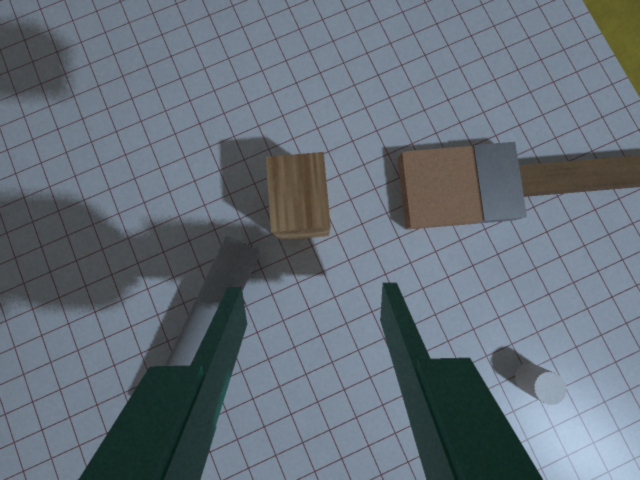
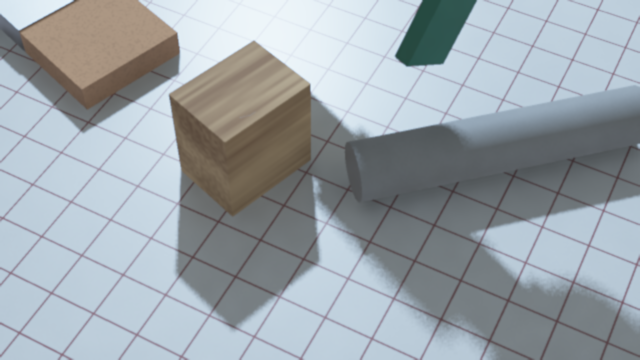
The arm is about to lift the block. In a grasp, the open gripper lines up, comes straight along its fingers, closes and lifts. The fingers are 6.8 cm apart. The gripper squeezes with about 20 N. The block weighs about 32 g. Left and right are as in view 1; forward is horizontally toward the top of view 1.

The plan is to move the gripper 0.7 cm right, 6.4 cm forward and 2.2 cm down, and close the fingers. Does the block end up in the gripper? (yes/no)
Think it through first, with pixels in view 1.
Open fingertips: [268, 191] and [383, 188]
Their height above the table: 2.1 cm
Way in: clear.
The fingers overlap it by 3.1 cm from their tips.
Width at the pads: 3.0 cm
Once gripped, the pads press on it head-on.
Weight: about 32 g
Center of mass: [300, 200]
The pads can hold that.
Answer: yes

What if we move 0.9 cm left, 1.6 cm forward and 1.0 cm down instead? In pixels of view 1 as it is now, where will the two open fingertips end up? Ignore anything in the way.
[232, 273] and [359, 269]

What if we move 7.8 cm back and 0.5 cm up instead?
[237, 479] and [386, 474]

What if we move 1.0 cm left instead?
[224, 305] and [360, 301]

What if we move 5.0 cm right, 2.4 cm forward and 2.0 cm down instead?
[341, 258] and [460, 254]
